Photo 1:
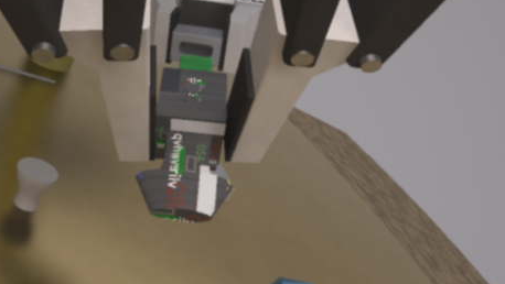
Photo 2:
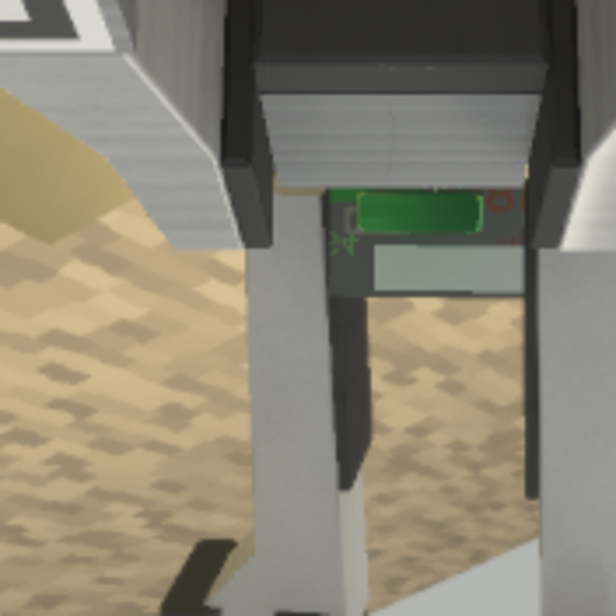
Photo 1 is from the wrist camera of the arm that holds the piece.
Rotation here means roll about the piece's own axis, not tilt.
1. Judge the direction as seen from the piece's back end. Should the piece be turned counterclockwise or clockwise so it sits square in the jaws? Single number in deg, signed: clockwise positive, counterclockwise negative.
0
